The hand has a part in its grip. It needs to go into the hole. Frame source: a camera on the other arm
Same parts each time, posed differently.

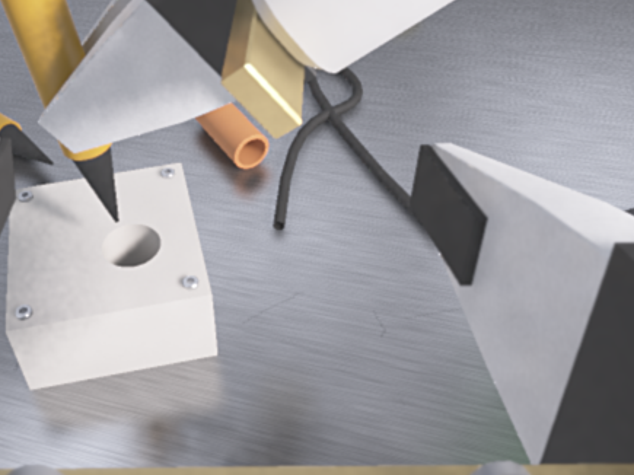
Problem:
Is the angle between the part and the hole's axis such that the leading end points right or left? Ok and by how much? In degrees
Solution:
Right, 7 degrees
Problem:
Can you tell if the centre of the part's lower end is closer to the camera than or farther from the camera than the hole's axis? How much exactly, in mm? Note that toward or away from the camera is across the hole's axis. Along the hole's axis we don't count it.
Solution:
Closer, 1 mm
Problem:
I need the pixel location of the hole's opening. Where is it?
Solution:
(131,245)
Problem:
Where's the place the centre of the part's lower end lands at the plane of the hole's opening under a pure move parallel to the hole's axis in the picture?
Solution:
(123,249)
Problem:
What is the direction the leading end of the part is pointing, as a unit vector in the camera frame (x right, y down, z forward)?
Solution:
[0.18, 0.73, 0.66]

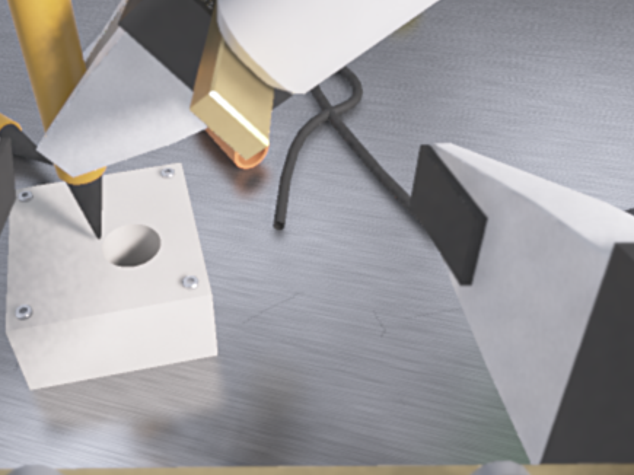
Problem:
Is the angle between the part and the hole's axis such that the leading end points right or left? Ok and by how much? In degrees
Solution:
0 degrees
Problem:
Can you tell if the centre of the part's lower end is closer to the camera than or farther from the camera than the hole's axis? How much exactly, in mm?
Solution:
Farther, 4 mm
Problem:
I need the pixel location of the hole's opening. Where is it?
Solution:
(131,245)
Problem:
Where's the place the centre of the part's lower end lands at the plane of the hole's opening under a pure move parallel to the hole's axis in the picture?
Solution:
(100,242)
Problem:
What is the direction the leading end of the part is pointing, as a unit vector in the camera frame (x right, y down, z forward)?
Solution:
[0.06, 0.72, 0.70]

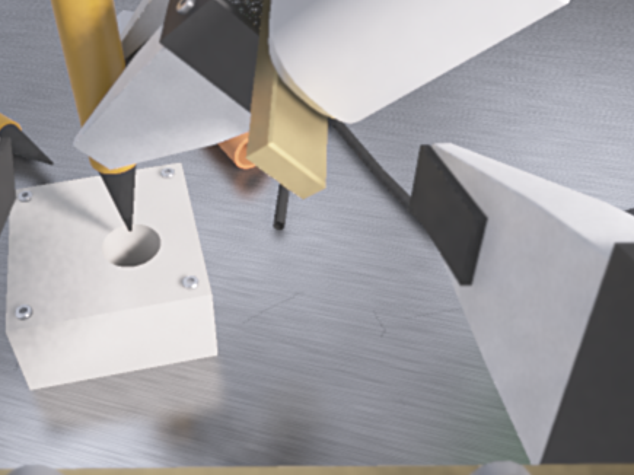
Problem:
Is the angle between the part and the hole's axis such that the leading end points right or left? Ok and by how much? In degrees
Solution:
0 degrees
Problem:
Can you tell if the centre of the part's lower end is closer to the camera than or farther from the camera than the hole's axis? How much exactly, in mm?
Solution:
Farther, 1 mm
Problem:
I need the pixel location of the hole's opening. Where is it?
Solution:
(131,245)
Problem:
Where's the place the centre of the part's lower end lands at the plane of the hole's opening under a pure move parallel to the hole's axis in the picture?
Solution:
(132,243)
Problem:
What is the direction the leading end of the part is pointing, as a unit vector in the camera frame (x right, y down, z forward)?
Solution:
[0.07, 0.72, 0.69]
